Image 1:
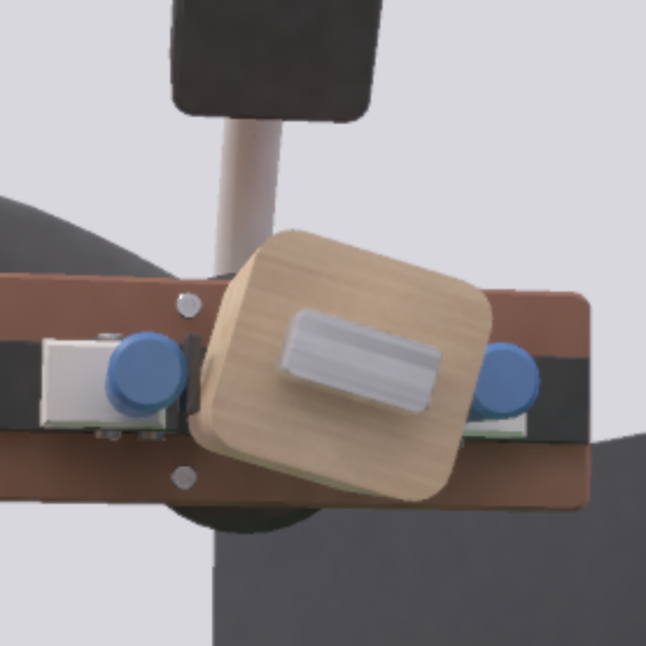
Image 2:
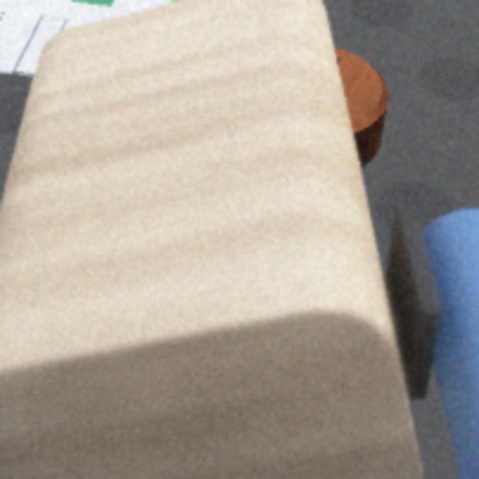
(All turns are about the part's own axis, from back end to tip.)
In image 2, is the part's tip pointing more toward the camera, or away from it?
away
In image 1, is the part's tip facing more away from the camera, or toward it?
toward
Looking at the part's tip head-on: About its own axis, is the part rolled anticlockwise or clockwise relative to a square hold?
clockwise
